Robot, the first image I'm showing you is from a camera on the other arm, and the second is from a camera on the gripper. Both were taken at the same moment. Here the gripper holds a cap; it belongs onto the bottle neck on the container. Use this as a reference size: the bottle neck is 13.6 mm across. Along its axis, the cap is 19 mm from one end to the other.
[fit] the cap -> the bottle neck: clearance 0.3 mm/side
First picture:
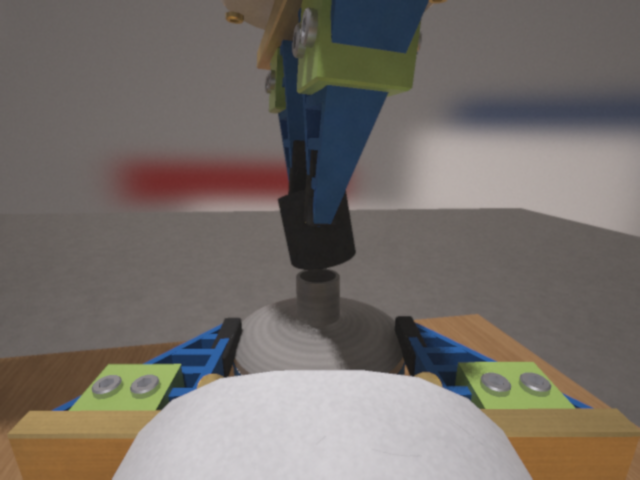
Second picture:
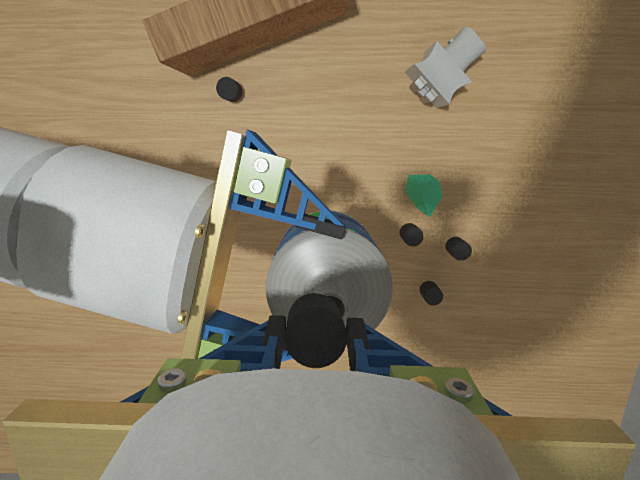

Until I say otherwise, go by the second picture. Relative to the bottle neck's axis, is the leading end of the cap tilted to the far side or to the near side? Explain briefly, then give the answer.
If it were straight, the cap would be seen about 26° from end-on
It's seen about 17° from end-on
Its rear end leans 26 - 17 = 9° to the near side, so its leading end points to the far side
Answer: far side
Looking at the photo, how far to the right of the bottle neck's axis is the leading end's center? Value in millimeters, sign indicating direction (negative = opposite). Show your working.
Leading end at [314, 319], bottle neck at [329, 309]
Gap along the axis ≈ 7.6 mm
Pushed straight on, it lands at [314, 310]
Its miss has a component of 15.3 px left
Scale that way ≈ 2.68 px/mm
Offset = 15.3 / 2.68 = 5.7 mm
Answer: -5.7
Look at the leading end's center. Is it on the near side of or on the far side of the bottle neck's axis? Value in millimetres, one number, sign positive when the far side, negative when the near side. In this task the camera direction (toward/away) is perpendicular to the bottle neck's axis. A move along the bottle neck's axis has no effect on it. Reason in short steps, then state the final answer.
The second picture: leading end at [314, 319], bottle neck at [329, 309]
The first picture: leading end at [323, 257], bottle neck at [317, 275]
Let g be the gap along the axis, d the offset away from the second picture's camera, and s the offset to the right in the second picture
s ≈ -5.7 mm
In the second picture it looks 2.9 mm out along the axis: 0.42 g + 0.91 d + 0.05 s = 2.9
In the first picture it looks 5.0 mm out along the axis: 0.93 g + 0.1 d + 0.35 s = 5.0
Solving: g = 7.5 mm, d = 0.0 mm
Answer: 0.0
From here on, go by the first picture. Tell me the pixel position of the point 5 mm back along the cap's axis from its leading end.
[320, 241]
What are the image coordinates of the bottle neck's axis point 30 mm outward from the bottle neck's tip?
[316, 176]
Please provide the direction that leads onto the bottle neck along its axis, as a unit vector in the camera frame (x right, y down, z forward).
[0.02, 0.97, 0.26]
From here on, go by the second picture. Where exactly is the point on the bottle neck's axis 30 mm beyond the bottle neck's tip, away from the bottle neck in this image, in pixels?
[332, 353]
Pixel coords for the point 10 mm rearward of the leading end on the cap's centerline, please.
[315, 328]
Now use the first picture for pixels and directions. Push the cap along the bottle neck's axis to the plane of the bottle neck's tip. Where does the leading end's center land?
[323, 282]
